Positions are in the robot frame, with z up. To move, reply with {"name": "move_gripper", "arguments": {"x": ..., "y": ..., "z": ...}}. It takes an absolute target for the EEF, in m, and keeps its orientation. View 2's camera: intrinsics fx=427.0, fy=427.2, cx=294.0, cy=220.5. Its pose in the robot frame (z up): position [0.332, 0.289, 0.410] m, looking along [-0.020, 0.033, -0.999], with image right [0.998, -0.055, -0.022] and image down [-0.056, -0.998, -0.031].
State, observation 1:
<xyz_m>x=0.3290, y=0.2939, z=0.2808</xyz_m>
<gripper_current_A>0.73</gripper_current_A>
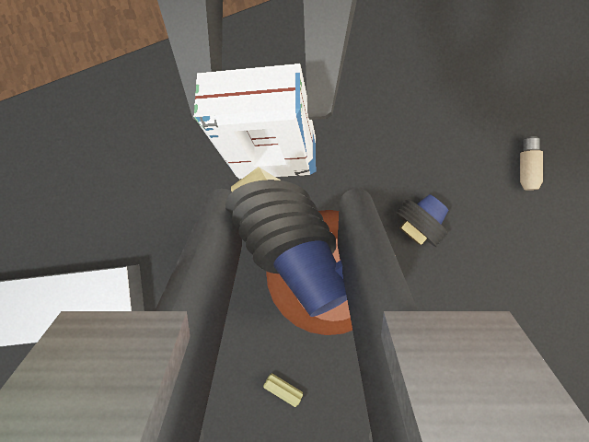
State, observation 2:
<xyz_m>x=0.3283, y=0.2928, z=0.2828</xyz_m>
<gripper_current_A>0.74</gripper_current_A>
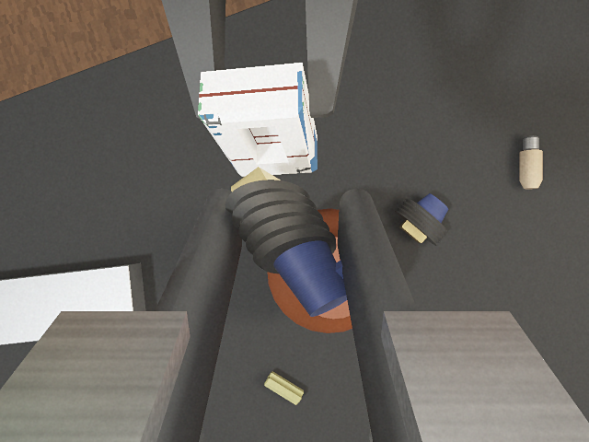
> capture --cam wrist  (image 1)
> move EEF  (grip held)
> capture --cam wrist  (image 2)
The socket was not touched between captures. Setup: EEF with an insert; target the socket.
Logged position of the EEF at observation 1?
x=0.3290, y=0.2939, z=0.2808
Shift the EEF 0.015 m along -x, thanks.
{"name": "move_gripper", "arguments": {"x": 0.3133, "y": 0.2928, "z": 0.2828}}
